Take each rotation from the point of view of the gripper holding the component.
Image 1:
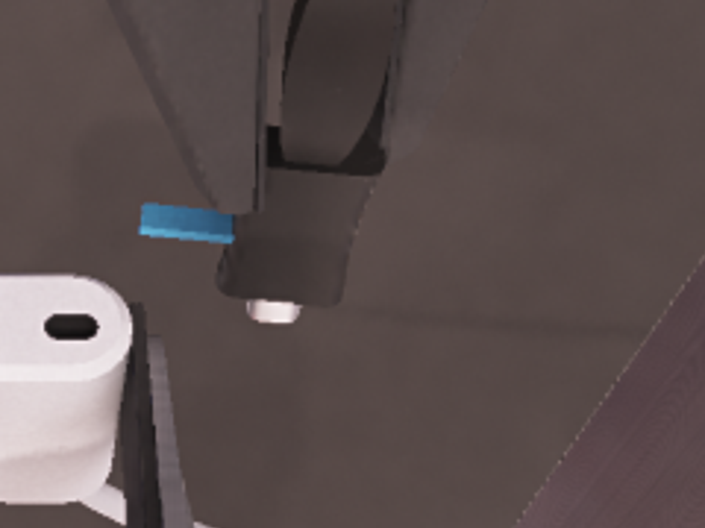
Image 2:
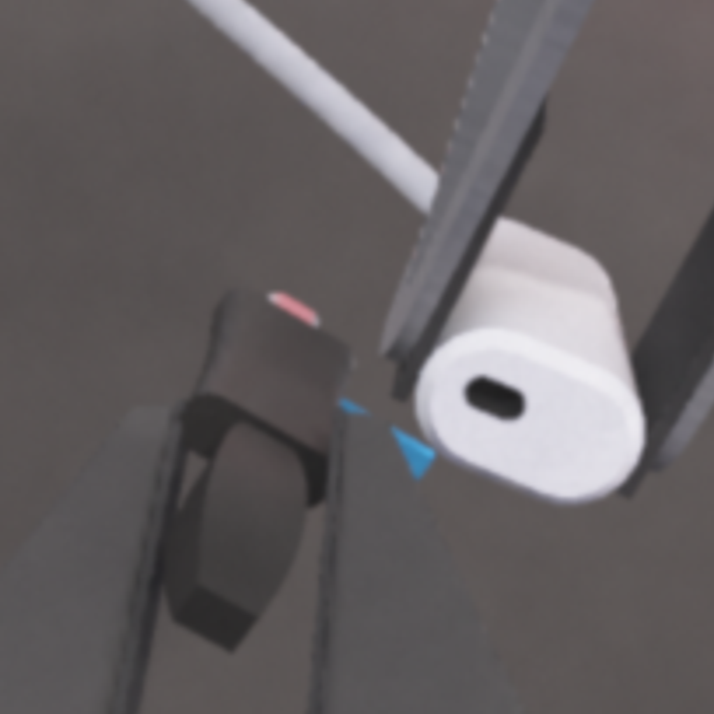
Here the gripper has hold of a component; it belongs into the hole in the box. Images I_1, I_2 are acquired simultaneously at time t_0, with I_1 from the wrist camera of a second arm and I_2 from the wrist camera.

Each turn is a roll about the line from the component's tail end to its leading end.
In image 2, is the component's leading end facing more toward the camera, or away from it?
away
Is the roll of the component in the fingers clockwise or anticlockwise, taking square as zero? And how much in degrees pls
clockwise, 30 degrees
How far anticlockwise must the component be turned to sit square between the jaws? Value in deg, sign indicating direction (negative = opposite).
30
